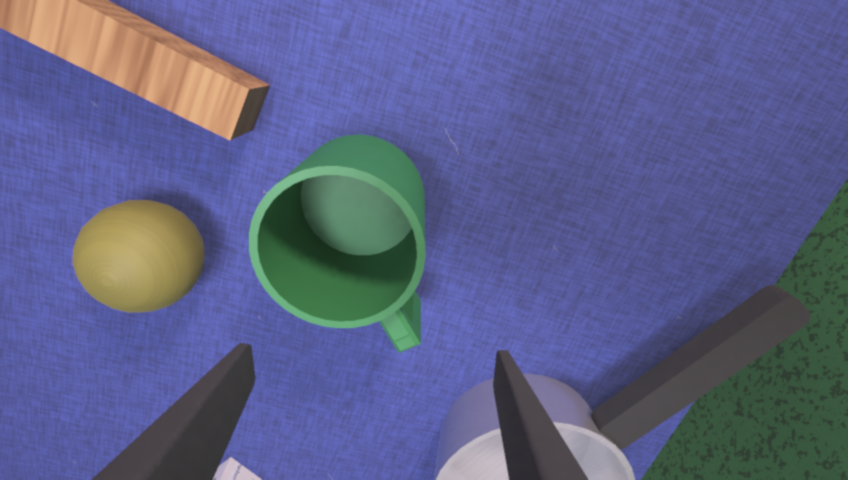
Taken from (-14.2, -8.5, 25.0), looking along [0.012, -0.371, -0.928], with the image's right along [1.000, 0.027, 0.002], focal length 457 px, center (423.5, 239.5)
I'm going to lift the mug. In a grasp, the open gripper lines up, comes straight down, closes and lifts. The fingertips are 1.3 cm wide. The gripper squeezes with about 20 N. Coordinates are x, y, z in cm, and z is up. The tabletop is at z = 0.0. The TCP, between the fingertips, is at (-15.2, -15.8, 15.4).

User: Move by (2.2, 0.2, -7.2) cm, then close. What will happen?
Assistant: The fingers miss it, and close on air.

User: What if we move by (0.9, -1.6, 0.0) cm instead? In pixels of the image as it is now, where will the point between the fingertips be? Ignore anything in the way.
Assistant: (408, 416)

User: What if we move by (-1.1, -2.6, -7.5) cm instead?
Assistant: (367, 304)

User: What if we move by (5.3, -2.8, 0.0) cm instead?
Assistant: (565, 452)

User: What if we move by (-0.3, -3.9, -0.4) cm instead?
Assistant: (366, 466)
